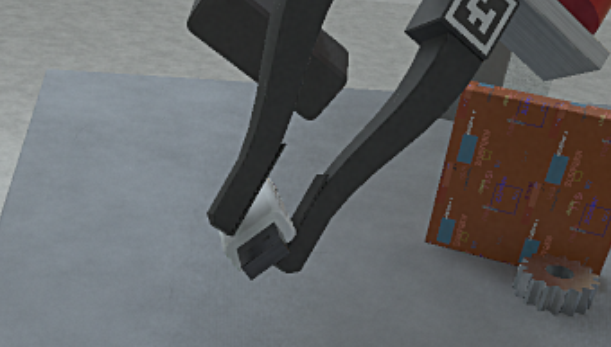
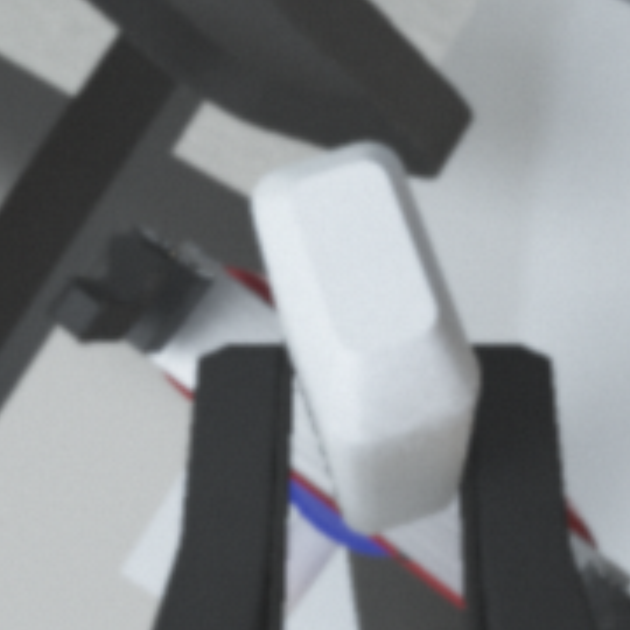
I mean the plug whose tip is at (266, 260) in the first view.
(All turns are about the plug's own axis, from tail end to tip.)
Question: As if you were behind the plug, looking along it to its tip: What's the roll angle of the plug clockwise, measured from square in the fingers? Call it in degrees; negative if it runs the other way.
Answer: -19
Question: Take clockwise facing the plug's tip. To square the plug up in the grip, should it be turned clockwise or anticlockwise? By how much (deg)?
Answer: 19° anticlockwise
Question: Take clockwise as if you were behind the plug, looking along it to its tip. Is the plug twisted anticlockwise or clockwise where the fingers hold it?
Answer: anticlockwise
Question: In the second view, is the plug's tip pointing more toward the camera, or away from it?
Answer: away
